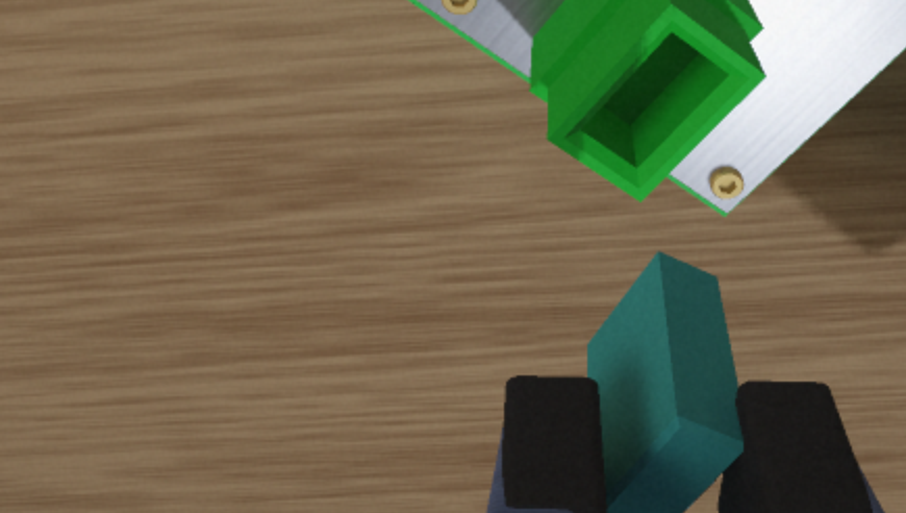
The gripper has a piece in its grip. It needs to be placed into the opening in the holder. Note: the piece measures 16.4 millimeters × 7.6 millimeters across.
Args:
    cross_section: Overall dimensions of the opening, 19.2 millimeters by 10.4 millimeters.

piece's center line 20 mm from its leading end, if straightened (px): [670, 454]
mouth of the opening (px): [654, 108]
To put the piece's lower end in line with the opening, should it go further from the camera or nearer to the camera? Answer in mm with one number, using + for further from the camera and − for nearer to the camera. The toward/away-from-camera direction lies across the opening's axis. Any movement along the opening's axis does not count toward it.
-11.0
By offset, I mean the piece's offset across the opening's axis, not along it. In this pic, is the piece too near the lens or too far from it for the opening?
Too far
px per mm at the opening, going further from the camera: 6.4
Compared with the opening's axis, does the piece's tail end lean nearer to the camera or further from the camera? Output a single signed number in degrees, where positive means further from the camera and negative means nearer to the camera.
1
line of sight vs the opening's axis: 30°
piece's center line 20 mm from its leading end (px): [663, 458]
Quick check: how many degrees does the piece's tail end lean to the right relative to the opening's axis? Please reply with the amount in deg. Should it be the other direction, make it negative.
-2
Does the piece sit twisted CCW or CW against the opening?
It sits twisted 10° CCW.
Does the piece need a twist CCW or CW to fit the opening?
It needs a 10° twist CW.
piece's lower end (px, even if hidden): [649, 308]
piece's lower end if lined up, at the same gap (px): [680, 226]
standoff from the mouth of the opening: 26.0 mm
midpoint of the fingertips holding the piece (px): [660, 445]
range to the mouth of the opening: 11.9 cm
